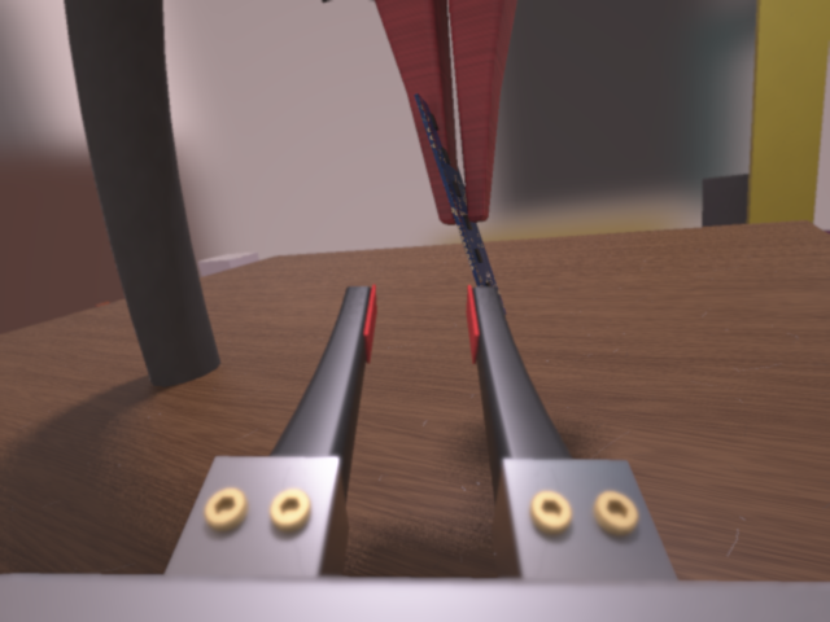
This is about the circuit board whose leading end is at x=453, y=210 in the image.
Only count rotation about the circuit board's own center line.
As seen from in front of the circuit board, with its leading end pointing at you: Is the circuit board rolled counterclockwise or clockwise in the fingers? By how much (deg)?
counterclockwise, 14°
